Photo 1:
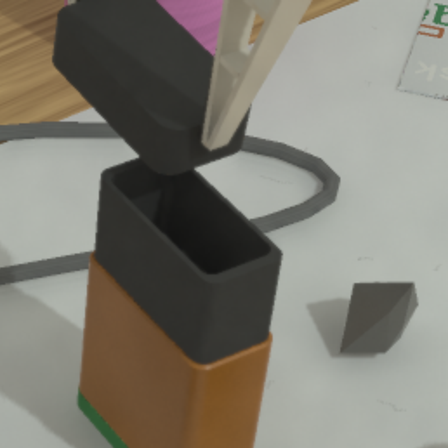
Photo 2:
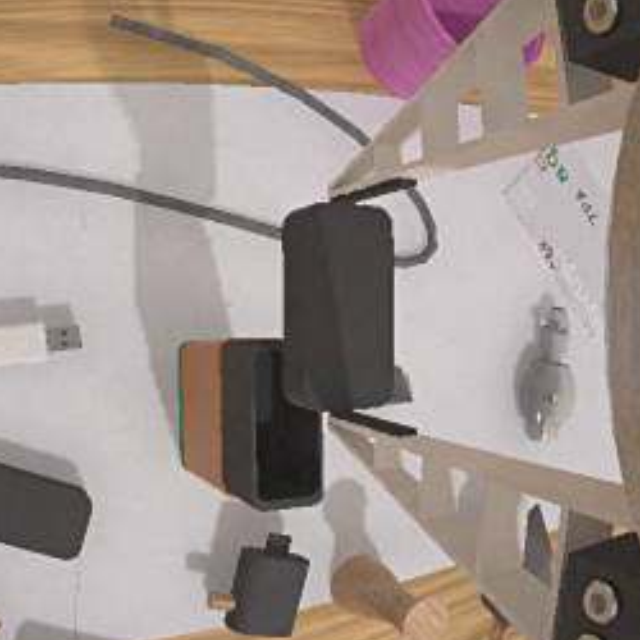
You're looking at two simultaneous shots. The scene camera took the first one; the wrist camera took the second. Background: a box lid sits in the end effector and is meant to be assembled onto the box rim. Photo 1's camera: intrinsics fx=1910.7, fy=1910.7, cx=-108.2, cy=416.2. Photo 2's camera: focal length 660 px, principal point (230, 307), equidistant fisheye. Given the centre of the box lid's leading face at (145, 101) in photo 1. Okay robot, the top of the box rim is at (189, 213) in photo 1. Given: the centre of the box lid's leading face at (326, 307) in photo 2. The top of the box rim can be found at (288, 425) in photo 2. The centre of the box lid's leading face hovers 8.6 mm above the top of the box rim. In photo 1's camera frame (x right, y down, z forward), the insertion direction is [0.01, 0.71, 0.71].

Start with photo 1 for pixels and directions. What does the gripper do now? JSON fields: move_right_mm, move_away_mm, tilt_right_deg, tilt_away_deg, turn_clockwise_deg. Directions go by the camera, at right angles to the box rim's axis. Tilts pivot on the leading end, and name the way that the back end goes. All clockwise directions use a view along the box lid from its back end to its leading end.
{"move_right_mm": 12.8, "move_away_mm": -29.2, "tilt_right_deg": -3, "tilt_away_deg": 3, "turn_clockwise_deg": 0}
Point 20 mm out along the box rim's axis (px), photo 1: (198, 141)
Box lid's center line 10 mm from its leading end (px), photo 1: (151, 67)
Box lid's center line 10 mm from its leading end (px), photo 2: (344, 307)
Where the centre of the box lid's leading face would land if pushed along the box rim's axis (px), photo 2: (311, 309)
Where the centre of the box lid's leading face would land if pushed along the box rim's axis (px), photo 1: (142, 131)

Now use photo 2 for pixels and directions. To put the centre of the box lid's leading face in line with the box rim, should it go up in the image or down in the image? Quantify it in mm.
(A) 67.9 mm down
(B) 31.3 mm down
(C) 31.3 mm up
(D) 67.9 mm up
B

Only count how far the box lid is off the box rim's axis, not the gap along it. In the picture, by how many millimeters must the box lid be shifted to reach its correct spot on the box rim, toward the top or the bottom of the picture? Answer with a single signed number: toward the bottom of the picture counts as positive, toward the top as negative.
+31.3 mm
